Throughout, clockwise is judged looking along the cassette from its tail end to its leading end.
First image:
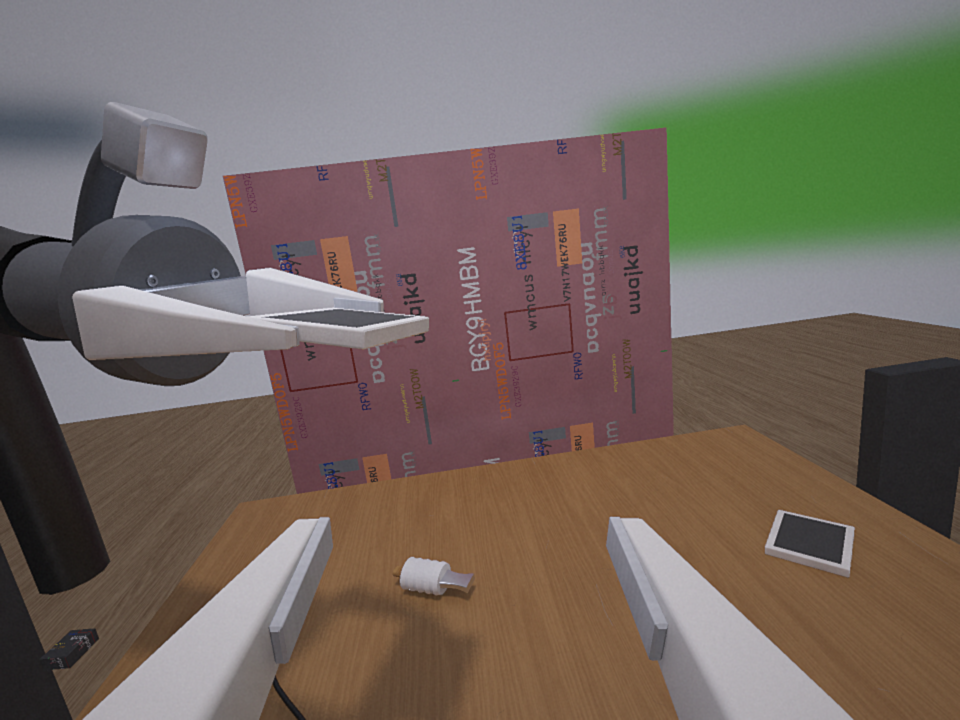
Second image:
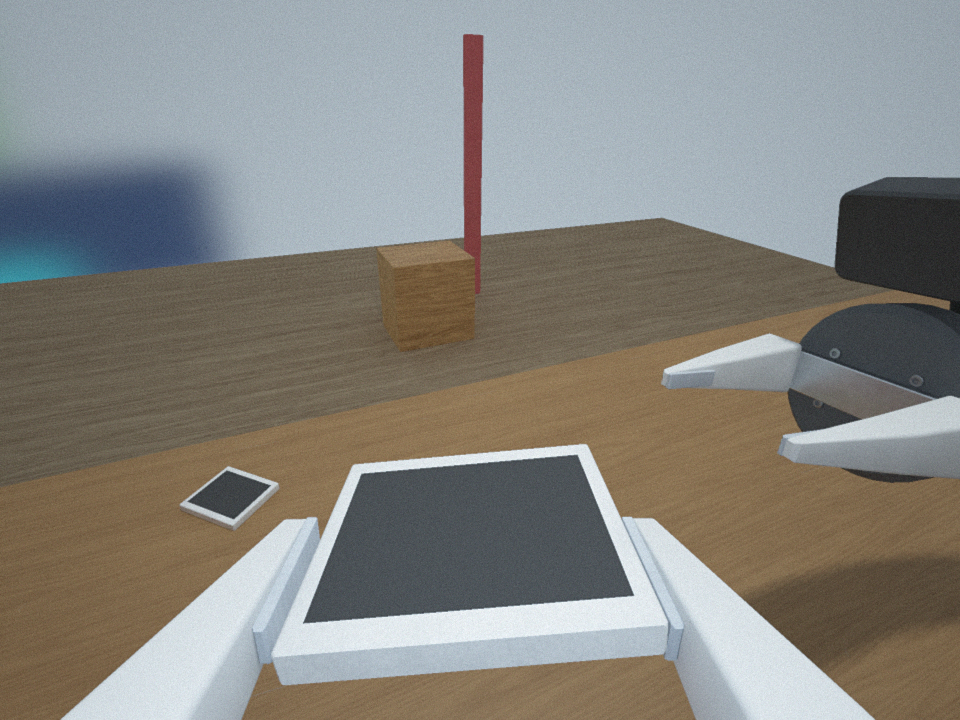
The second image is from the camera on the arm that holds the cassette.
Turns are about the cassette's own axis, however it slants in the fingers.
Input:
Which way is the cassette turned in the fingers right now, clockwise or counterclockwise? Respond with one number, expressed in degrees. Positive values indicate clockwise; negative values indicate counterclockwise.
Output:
-6
